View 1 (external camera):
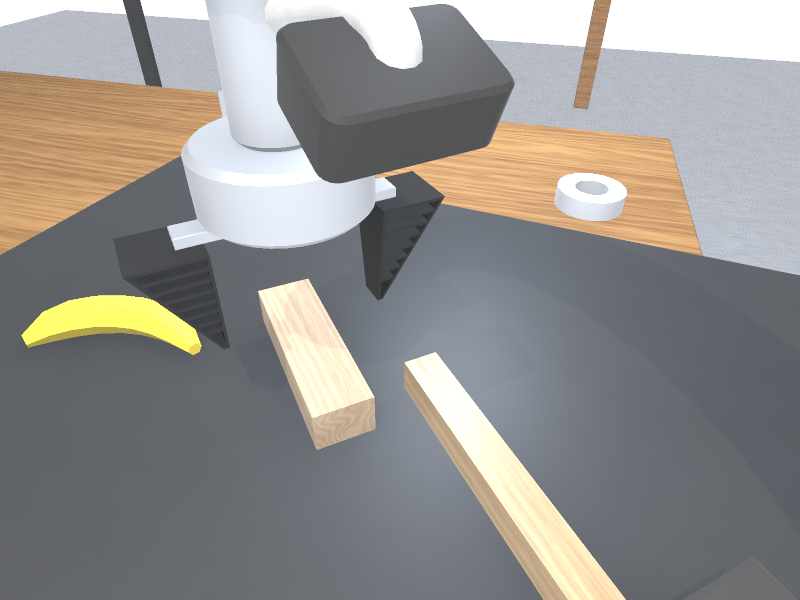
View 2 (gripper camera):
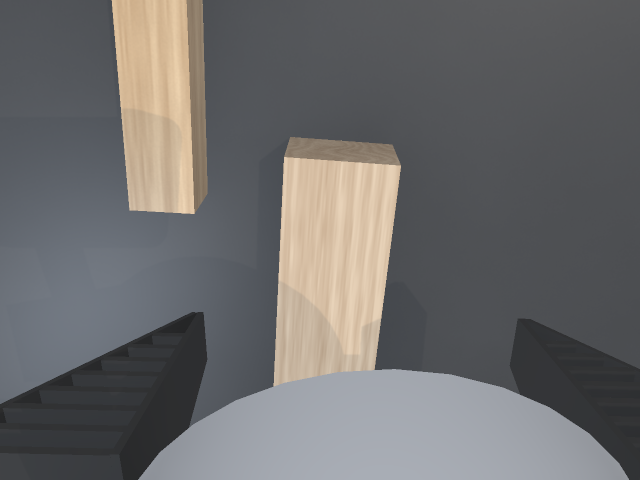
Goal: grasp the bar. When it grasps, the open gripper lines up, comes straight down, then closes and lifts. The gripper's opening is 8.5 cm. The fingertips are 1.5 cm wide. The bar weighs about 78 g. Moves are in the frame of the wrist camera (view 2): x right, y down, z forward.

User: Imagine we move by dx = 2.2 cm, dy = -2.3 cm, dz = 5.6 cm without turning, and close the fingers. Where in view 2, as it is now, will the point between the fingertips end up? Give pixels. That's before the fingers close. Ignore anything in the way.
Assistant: (406, 252)

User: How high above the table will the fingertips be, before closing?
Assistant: 0.7 cm

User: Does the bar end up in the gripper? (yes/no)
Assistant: no

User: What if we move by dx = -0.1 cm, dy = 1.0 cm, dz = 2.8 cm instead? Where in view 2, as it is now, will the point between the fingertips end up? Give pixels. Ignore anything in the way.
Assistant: (350, 354)

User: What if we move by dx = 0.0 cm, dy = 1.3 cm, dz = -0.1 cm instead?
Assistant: (359, 388)

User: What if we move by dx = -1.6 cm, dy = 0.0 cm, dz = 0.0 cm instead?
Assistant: (302, 339)

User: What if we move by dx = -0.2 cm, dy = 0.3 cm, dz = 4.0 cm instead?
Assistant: (345, 328)

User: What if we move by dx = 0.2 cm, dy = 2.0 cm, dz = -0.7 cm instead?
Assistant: (367, 420)

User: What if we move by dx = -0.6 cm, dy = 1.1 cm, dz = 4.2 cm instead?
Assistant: (334, 349)
